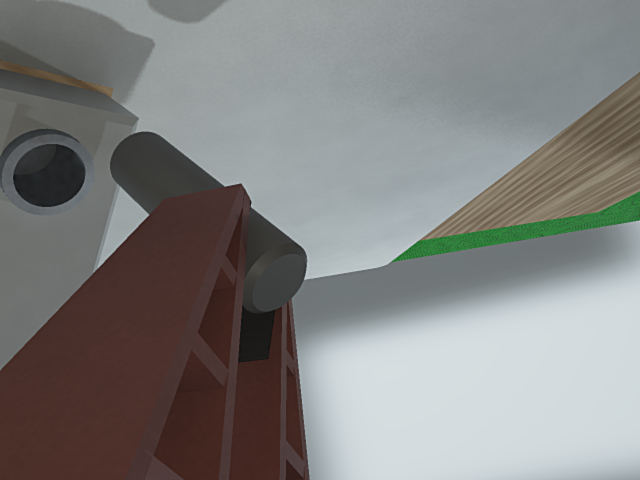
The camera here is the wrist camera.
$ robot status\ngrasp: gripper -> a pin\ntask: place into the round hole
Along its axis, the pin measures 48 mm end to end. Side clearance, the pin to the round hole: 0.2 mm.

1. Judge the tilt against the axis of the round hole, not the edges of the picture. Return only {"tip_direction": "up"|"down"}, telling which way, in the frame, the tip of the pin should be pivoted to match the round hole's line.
{"tip_direction": "down"}

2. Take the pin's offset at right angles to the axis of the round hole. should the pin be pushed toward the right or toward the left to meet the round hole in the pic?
toward the left

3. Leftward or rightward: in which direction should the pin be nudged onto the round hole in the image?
Leftward

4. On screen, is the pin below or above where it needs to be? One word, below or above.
above

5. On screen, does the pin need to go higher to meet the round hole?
No

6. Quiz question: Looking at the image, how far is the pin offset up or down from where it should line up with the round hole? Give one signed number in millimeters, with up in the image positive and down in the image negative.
+1.1 mm
